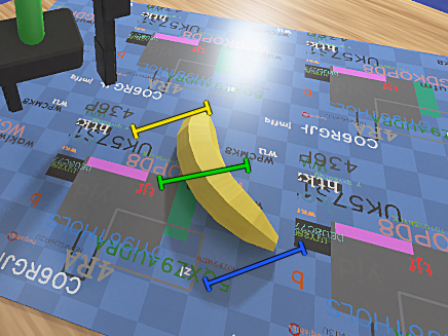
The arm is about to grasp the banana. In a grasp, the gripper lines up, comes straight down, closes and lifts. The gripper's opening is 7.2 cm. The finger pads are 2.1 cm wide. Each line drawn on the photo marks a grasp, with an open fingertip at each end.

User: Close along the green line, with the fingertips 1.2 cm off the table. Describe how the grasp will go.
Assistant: It's held firmly, and lifts cleanly.
